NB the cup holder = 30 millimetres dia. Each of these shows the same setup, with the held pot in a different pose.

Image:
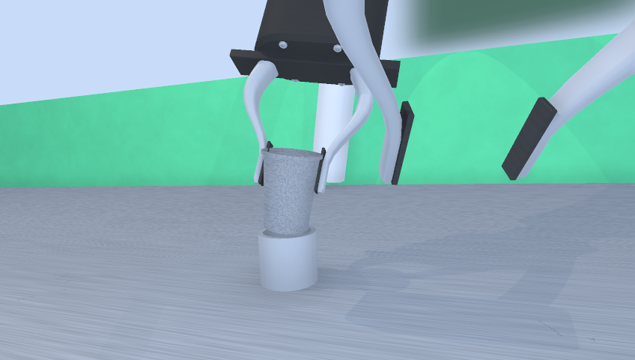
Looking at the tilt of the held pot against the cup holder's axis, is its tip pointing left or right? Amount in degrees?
Left, 7 degrees
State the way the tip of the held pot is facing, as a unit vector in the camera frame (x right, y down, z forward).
[-0.10, 0.97, 0.21]

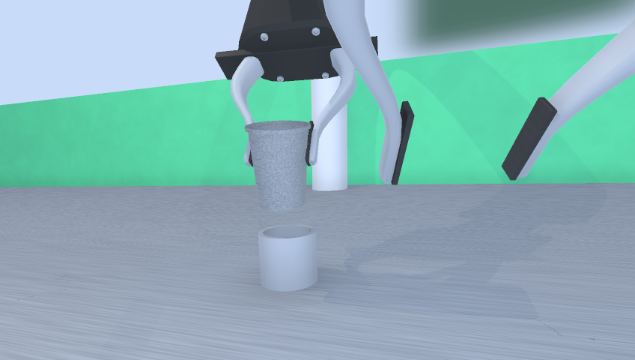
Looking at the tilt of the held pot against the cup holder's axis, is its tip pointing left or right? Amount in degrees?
Right, 1 degree
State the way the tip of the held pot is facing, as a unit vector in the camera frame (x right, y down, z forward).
[0.02, 0.95, 0.32]

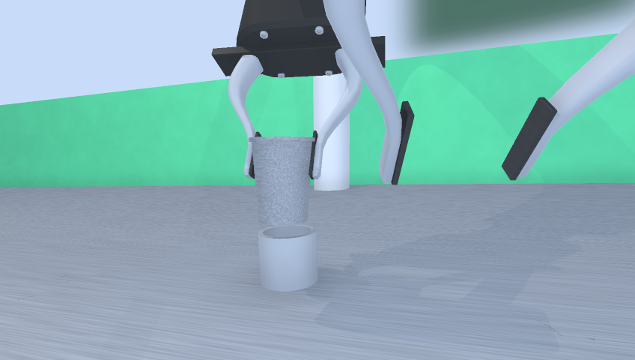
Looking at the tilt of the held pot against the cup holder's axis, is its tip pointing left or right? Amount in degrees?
Left, 2 degrees
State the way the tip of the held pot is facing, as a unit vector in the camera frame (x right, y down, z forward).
[0.00, 1.00, 0.10]

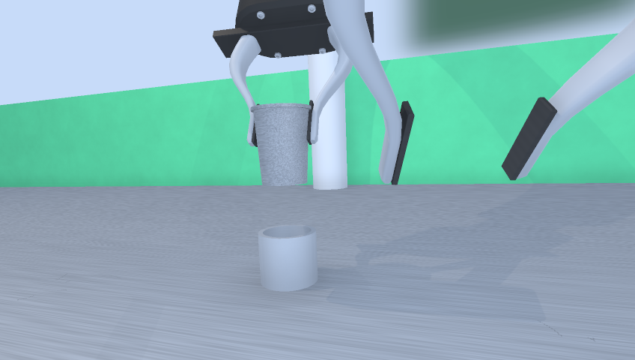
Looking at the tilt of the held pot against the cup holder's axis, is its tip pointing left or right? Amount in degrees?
0 degrees
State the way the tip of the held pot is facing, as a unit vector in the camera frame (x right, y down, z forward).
[0.04, 0.99, 0.10]

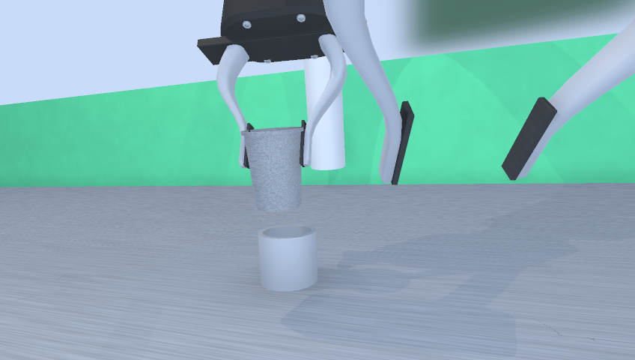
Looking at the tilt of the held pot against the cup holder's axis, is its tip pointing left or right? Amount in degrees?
Right, 2 degrees
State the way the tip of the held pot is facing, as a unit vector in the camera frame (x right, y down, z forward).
[0.06, 0.97, 0.22]

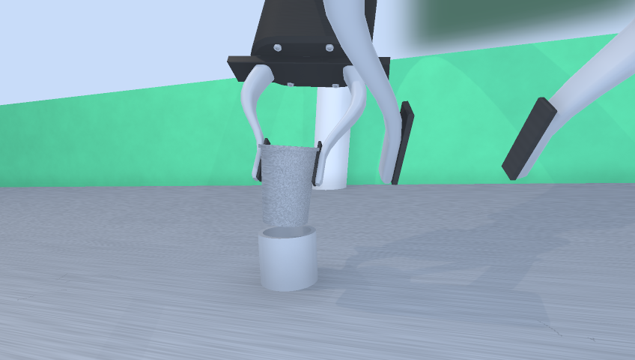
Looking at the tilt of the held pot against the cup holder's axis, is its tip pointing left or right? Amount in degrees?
Left, 6 degrees
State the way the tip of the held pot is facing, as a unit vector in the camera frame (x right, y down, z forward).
[-0.06, 0.99, 0.11]
